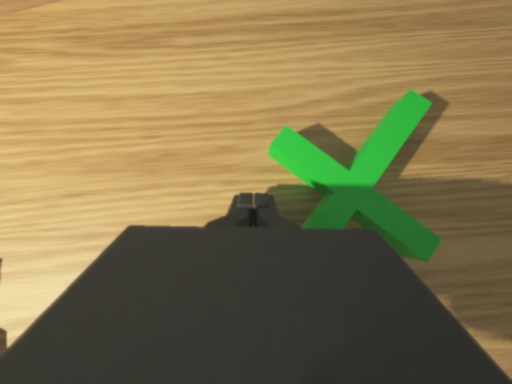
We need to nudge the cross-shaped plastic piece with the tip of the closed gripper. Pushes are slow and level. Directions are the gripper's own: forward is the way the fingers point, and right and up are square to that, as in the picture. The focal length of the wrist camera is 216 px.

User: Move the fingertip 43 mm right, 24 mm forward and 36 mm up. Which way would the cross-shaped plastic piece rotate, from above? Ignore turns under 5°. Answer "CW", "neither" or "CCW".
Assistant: CW
